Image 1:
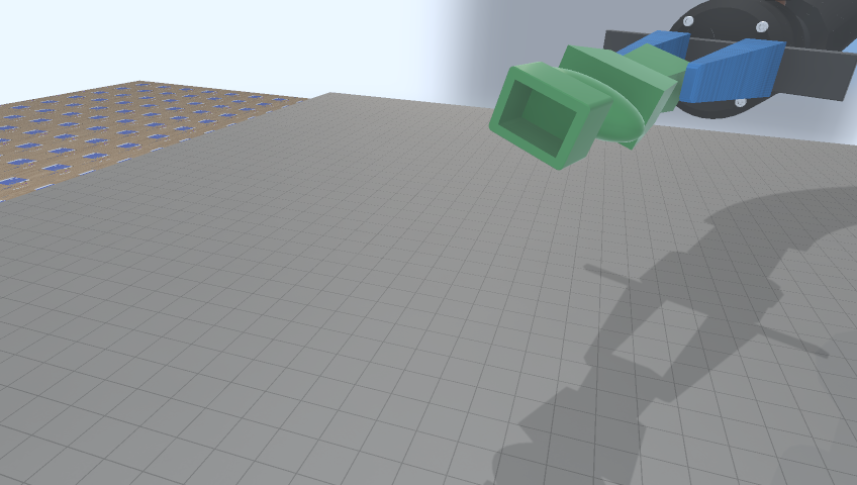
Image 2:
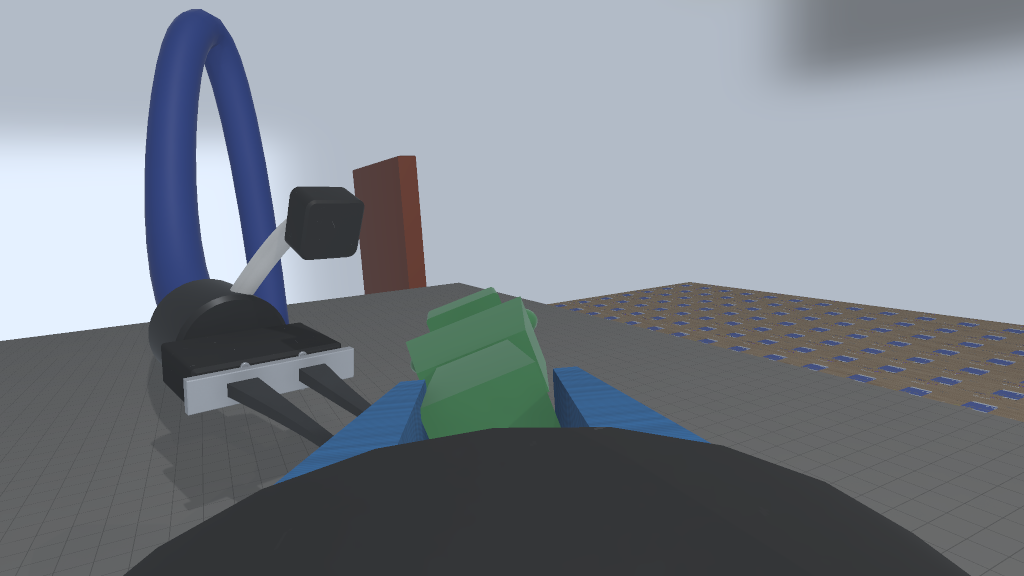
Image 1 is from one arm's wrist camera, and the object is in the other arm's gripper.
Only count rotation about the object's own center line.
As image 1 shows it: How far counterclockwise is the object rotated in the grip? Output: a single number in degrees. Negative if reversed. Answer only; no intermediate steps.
-17
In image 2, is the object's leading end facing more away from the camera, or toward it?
Away
